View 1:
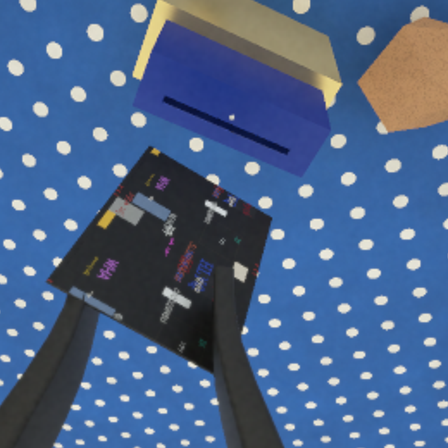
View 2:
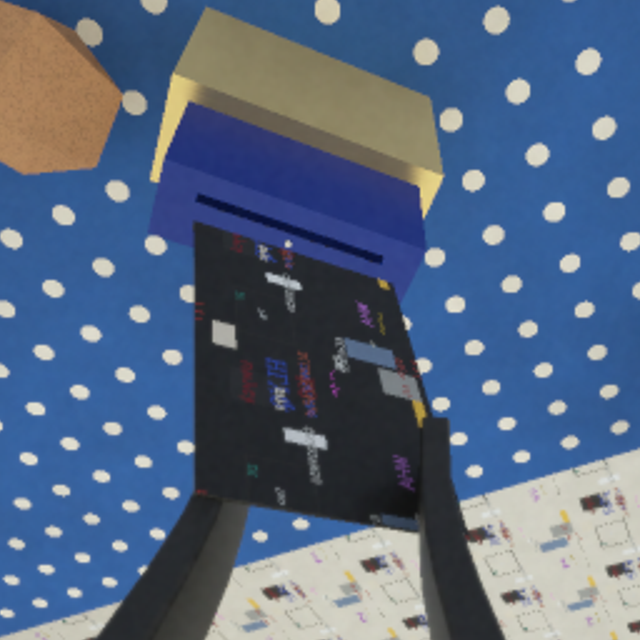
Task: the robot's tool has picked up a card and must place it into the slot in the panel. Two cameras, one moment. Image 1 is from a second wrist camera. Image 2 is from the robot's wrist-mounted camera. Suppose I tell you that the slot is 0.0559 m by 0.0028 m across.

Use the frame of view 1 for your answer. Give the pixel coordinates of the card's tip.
(211, 182)
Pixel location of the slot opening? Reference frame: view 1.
(227, 126)
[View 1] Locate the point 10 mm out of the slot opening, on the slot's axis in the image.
(226, 137)
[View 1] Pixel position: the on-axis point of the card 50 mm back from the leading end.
(176, 255)
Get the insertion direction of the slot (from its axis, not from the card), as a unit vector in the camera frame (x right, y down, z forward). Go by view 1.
[0.10, -0.64, 0.76]
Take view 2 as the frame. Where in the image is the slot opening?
(292, 230)
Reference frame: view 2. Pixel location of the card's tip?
(298, 254)
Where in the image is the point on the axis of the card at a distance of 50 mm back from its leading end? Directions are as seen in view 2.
(320, 386)
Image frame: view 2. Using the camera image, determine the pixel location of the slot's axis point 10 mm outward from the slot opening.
(290, 248)
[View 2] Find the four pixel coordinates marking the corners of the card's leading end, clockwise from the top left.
(199, 221), (388, 281), (386, 284), (198, 224)
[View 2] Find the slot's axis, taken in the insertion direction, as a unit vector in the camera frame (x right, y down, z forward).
[-0.02, -0.68, 0.73]
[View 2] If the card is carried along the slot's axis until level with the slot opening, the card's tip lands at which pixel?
(304, 200)
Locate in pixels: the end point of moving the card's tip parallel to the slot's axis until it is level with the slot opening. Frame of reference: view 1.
(216, 146)
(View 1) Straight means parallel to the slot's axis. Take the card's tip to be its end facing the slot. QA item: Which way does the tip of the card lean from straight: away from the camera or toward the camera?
The tip leans 2° away from the camera.
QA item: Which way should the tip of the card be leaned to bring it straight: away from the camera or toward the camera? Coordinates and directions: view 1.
The tip should be leaned 2° toward the camera.
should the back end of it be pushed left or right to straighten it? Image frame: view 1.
right
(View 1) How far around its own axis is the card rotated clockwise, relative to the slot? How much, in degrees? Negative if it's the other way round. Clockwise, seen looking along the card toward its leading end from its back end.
4
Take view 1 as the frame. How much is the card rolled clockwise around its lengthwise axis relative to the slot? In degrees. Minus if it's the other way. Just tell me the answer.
4
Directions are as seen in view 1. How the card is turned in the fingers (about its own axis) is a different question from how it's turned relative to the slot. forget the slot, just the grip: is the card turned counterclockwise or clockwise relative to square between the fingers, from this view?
clockwise
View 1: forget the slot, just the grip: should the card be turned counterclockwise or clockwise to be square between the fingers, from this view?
counterclockwise
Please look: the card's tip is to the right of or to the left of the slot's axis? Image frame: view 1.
Left
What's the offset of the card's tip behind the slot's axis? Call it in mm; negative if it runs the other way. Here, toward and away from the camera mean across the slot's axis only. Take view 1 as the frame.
10
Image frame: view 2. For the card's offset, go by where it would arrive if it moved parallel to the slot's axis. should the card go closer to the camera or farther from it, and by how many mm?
farther from the camera, 10 mm
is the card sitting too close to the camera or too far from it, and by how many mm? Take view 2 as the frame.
too close to the camera, 10 mm
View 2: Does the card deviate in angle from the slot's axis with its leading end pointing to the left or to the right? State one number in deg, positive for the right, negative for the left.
-9
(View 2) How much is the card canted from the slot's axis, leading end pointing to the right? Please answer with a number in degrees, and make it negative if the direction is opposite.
-9
